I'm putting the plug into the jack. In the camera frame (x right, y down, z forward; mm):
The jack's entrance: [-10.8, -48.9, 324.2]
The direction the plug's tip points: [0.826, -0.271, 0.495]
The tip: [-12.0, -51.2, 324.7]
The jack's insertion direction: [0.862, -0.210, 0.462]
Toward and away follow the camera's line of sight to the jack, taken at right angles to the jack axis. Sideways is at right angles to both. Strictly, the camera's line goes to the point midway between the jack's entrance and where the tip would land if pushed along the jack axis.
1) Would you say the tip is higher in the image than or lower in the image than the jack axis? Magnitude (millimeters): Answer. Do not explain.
Higher, 2.4 mm
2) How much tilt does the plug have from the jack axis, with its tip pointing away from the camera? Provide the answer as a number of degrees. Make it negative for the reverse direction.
3
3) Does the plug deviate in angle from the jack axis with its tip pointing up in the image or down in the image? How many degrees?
Up, 3 degrees
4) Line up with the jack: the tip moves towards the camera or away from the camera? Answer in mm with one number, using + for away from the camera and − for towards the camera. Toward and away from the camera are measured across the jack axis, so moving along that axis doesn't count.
-1.2
